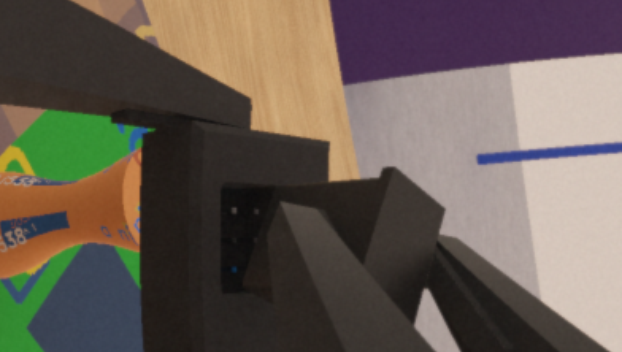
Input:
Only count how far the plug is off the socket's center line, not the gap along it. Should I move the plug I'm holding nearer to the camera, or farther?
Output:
I should move it nearer.
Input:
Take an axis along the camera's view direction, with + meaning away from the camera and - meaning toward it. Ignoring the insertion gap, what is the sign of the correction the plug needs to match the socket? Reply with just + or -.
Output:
-
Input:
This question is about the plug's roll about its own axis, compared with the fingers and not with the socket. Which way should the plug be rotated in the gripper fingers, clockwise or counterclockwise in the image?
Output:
Counterclockwise
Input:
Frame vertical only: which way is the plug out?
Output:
Toward the bottom
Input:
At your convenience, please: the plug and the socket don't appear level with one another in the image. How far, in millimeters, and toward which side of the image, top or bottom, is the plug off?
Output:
Toward the bottom, 1.5 mm
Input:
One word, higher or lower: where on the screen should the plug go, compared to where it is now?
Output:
higher
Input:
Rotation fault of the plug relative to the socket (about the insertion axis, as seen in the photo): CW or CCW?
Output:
CW
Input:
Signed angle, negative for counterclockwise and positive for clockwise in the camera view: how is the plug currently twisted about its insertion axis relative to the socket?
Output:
24°
